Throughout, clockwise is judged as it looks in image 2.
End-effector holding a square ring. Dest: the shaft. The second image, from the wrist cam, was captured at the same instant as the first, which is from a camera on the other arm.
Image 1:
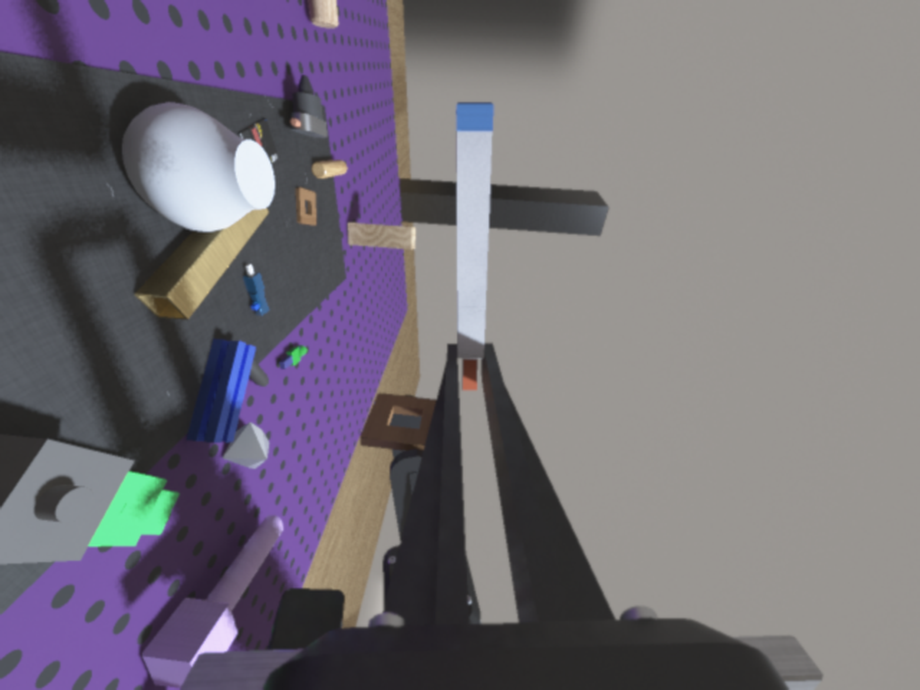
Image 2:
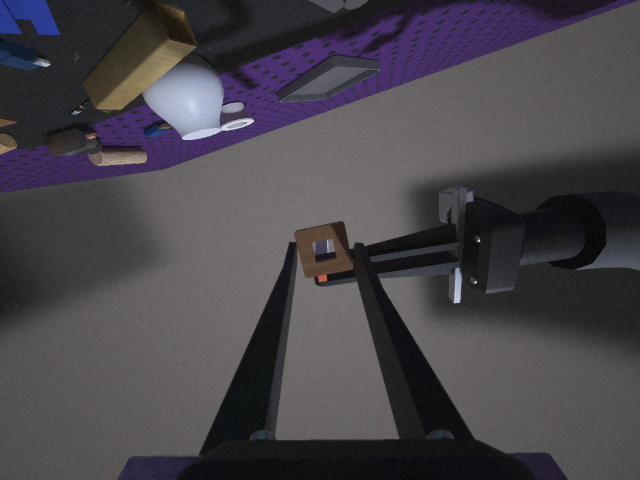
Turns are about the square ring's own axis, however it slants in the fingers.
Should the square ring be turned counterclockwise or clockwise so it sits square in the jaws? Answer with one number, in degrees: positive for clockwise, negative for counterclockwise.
14

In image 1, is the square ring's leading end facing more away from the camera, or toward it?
Toward

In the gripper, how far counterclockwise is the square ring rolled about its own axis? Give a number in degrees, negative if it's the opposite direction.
14
